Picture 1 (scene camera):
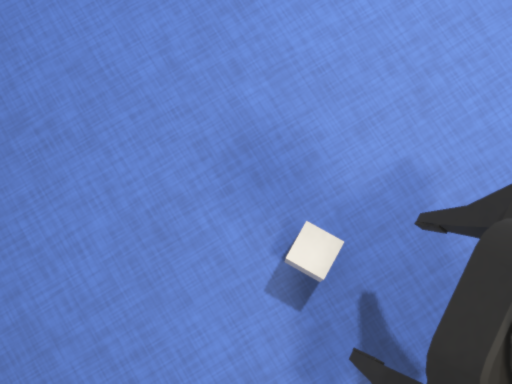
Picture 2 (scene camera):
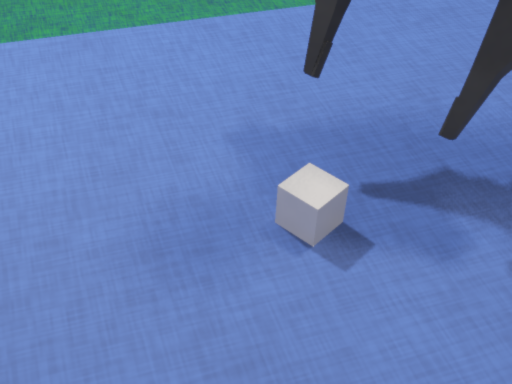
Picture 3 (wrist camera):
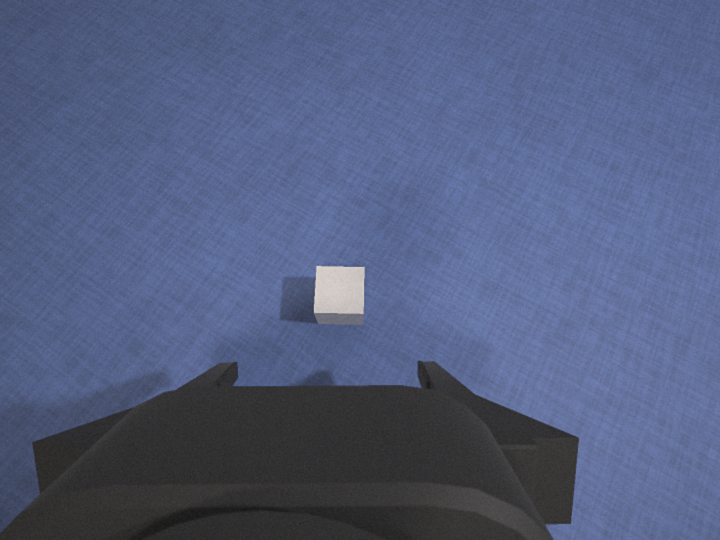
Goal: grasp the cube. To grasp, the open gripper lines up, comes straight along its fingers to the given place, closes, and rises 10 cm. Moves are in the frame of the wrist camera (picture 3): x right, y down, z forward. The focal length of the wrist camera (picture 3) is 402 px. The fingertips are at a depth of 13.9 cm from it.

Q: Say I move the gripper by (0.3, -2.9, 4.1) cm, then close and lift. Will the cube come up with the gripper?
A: Yes
